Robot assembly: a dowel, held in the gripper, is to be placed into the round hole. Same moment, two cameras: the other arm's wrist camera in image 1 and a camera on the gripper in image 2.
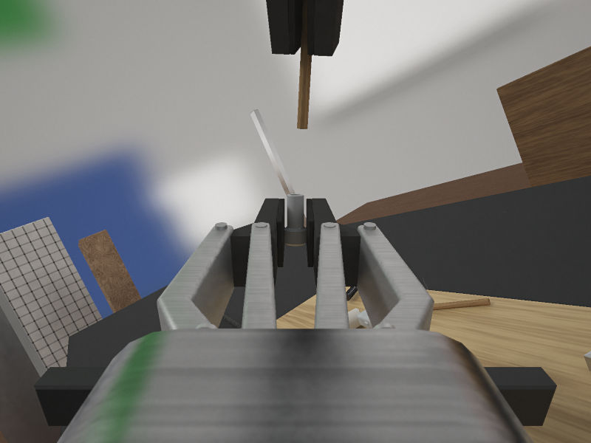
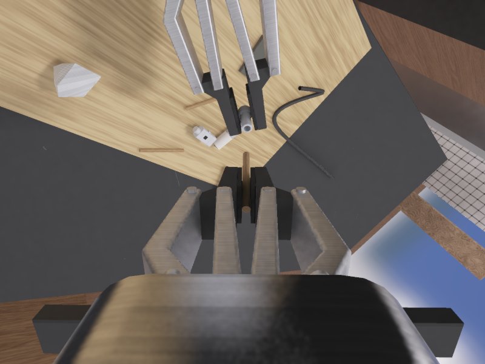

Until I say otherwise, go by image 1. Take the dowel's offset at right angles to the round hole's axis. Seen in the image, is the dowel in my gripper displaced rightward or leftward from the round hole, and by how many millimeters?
Rightward, 3 mm
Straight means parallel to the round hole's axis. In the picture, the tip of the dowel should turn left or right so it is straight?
right
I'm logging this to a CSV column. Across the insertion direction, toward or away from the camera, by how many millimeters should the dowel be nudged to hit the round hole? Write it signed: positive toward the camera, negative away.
-2
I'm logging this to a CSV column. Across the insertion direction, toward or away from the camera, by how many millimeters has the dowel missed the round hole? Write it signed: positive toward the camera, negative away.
2
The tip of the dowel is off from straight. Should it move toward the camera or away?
toward
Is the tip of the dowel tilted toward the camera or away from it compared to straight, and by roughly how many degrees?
Away from the camera, 12°
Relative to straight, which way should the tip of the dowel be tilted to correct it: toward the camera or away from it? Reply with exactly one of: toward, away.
toward
